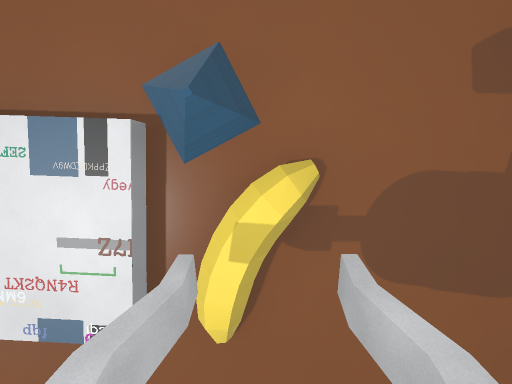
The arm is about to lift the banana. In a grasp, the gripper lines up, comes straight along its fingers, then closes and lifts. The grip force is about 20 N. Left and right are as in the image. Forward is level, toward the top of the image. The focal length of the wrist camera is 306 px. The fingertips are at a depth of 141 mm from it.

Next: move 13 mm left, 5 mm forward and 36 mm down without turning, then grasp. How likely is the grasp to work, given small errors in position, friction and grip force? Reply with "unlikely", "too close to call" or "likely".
too close to call

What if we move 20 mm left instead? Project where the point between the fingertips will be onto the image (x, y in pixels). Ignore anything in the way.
(224, 273)

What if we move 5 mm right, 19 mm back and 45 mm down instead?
(275, 276)

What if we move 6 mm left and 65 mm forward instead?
(253, 130)

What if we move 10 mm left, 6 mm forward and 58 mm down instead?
(251, 231)

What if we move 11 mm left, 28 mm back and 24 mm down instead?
(245, 306)

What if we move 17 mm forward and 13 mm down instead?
(267, 231)

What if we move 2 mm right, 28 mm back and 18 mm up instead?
(272, 356)
